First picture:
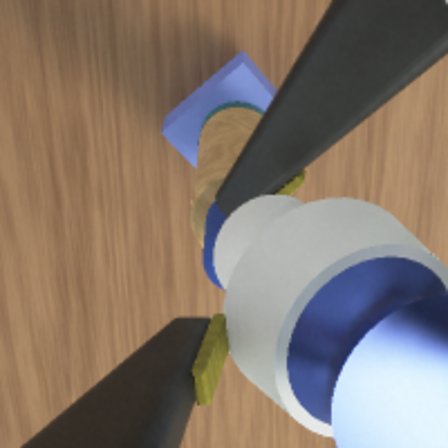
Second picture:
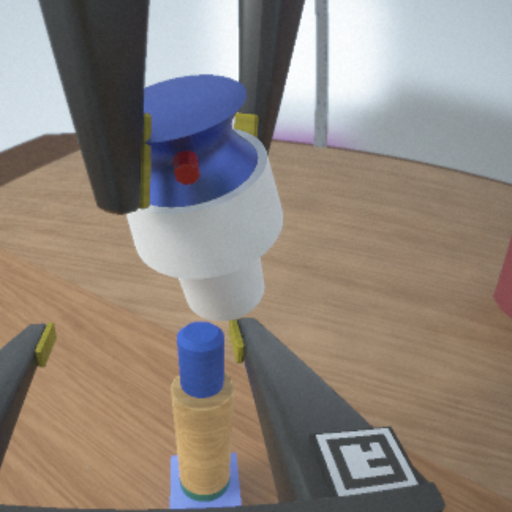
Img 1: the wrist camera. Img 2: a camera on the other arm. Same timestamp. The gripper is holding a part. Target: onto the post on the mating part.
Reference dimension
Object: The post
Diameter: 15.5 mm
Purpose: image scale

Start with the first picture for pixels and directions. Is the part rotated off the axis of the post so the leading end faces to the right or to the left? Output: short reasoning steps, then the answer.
Leading end at (270, 251)
50 mm back along its center line: (409, 377)
If it were straight, that would be at (282, 410)
The difference has a component of 129.3 px to the right
At about 7.59 px/mm, that's 129.3 / 7.59 = 17.0 mm
Its rear end leans asin(17.0 / 50) = 20° that way, so its leading end points to the left
So: left

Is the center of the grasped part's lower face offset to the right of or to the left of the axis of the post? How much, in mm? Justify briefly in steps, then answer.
Leading end at (270, 251), post at (240, 264)
Gap along the axis ≈ 23.8 mm
Pushed straight on, it lands at (266, 202)
Its miss has a component of 28.6 px to the right
Scale that way ≈ 4.94 px/mm
Offset = 28.6 / 4.94 = 5.8 mm
So: 5.8 mm right

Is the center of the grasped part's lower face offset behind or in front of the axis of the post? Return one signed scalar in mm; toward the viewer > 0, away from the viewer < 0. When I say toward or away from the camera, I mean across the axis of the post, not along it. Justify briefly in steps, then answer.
The first picture: leading end at (270, 251), post at (240, 264)
The second picture: leading end at (224, 289), post at (200, 331)
Let g be the gap along the axis, d the offset away from the first picture's camera, and s the offset to the right in the first picture
s ≈ 5.8 mm
In the first picture it looks -2.5 mm out along the axis: 0.42 g + 0.91 d - 0.03 s = -2.5
In the second picture it looks 10.9 mm out along the axis: 0.79 g + 0.38 d - 0.47 s = 10.9
Solving: g = 23.8 mm, d = -13.5 mm
So: 13.5

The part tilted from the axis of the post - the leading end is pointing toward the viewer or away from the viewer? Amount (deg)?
3° away
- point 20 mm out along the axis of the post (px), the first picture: (240, 309)
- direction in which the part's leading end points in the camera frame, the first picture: [-0.49, -0.41, 0.77]
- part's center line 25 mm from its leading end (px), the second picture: (206, 218)
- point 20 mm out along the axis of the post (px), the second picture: (198, 277)
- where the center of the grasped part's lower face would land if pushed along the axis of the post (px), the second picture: (224, 357)
